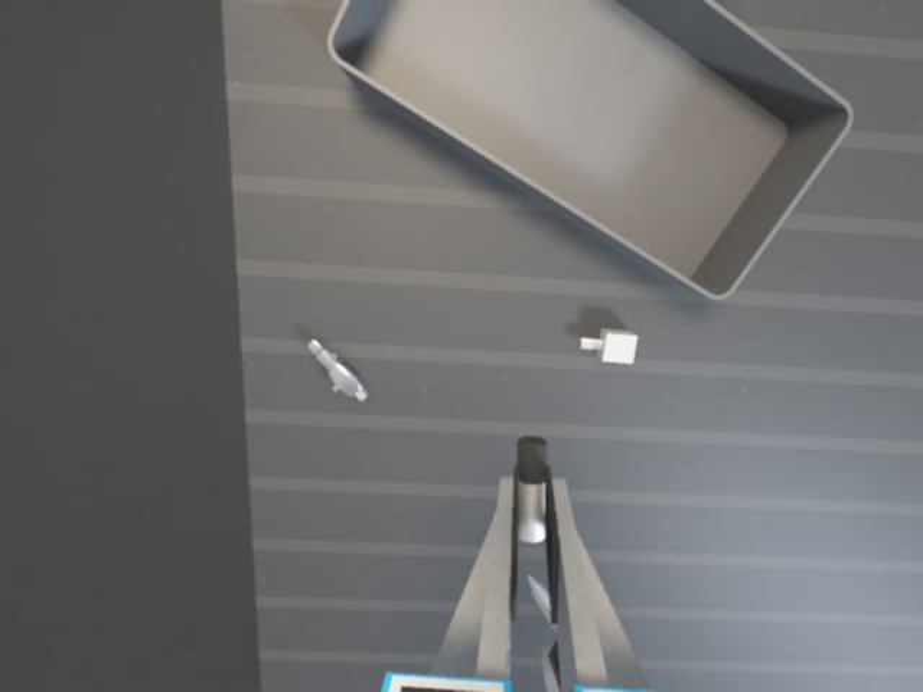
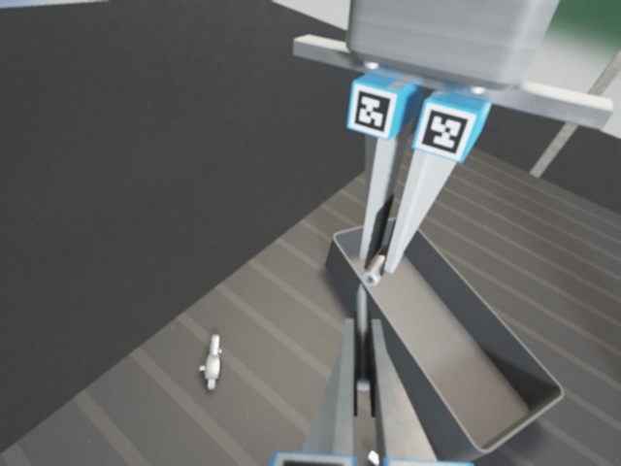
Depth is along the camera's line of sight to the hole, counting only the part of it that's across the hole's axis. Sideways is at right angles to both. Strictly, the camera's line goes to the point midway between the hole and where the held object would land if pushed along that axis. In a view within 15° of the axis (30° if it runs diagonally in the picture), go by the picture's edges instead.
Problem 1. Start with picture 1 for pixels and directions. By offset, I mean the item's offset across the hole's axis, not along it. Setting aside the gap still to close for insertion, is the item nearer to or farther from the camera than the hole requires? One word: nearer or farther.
nearer
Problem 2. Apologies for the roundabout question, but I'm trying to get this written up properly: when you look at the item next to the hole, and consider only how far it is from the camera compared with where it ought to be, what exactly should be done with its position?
Move it farther from the camera
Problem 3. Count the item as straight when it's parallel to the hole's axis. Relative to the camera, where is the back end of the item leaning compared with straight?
Away from the camera
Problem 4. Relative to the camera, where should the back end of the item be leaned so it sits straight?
Toward the camera
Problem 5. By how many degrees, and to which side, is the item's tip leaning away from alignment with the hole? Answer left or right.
27 degrees, left
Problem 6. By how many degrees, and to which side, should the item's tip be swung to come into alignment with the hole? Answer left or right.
27 degrees, right
